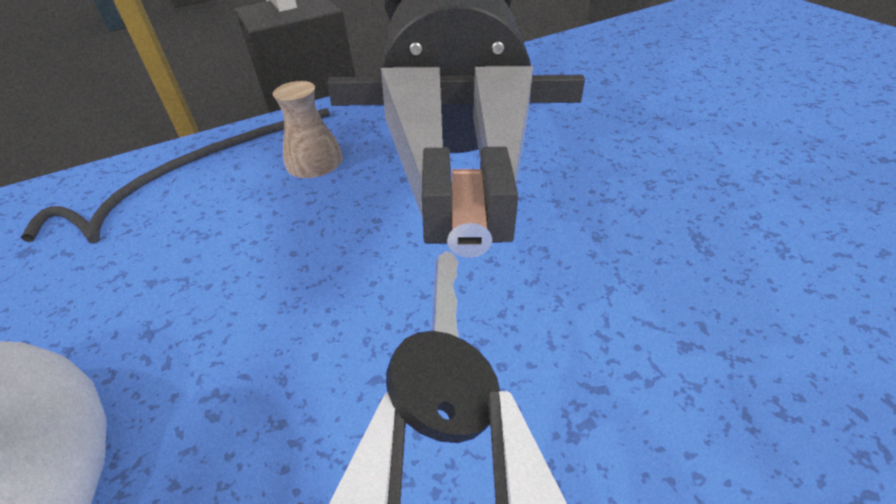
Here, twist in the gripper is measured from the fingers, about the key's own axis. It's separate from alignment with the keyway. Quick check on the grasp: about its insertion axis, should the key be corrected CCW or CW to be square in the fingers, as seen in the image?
CCW
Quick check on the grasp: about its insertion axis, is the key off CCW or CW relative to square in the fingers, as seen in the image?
CW
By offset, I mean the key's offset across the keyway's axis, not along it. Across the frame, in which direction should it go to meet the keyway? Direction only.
right
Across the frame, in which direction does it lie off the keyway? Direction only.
left
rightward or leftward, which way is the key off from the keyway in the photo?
leftward
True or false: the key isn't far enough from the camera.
False
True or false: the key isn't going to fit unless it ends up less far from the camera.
True
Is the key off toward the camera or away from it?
away
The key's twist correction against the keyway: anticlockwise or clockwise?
The twist correction is anticlockwise.
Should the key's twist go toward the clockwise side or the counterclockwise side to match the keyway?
counterclockwise
